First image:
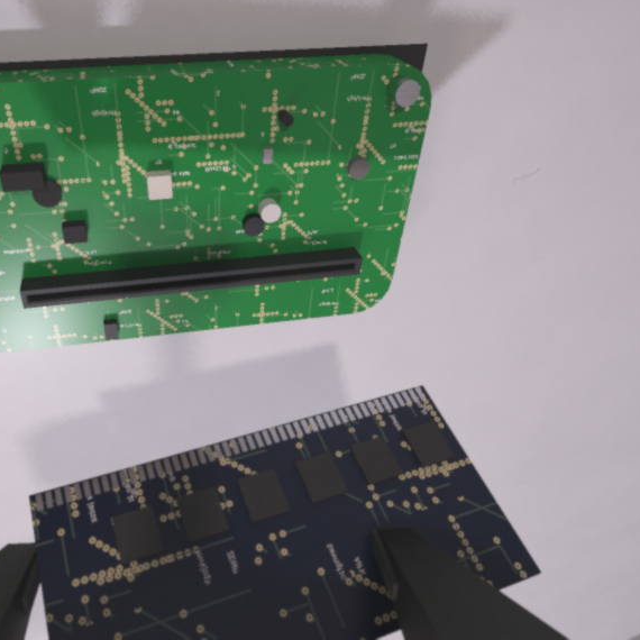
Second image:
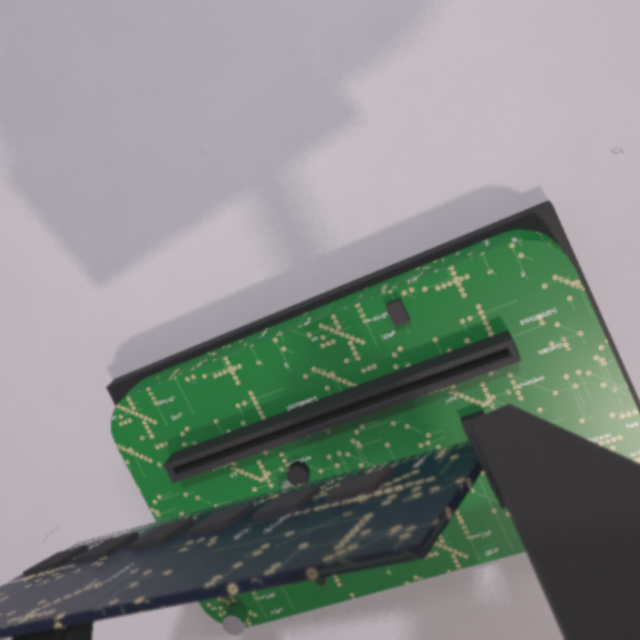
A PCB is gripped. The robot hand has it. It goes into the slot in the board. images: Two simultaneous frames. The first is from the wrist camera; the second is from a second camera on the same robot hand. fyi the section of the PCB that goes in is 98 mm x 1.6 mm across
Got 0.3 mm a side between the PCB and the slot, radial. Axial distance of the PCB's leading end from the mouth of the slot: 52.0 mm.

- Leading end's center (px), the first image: [243, 436]
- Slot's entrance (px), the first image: [198, 282]
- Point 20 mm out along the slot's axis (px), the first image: [209, 322]
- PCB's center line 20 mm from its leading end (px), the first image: [275, 518]
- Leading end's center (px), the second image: [259, 499]
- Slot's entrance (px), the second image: [329, 417]
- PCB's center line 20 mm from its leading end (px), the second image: [203, 539]
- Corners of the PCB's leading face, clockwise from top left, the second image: [88, 539], [483, 436], [487, 445], [90, 546]
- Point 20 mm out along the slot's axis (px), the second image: [317, 456]
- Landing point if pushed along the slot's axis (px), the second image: [304, 386]
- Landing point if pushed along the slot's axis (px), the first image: [206, 309]
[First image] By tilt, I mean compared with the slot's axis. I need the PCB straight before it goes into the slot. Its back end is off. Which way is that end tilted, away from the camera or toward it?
Away from the camera.
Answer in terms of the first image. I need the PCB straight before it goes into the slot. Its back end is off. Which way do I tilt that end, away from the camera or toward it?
Toward the camera.
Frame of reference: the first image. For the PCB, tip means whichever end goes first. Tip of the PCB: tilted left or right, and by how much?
Left by 5.0°
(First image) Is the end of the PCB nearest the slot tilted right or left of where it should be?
left
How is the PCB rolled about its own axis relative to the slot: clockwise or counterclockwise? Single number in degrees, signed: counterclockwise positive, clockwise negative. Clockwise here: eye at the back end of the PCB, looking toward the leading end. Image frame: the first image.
-0.4
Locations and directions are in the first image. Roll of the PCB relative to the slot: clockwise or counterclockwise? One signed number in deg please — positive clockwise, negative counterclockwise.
0.4
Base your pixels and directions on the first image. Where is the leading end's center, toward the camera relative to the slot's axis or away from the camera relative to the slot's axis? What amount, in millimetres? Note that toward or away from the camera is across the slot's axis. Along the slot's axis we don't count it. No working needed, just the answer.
Away, 10.4 mm
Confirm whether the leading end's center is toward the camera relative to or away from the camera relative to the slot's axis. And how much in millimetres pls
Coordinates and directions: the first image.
Away, 10.4 mm
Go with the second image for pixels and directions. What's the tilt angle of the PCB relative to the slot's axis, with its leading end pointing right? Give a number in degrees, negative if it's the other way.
17.9
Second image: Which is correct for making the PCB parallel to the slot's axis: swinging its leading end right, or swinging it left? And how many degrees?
Left, 17.9°
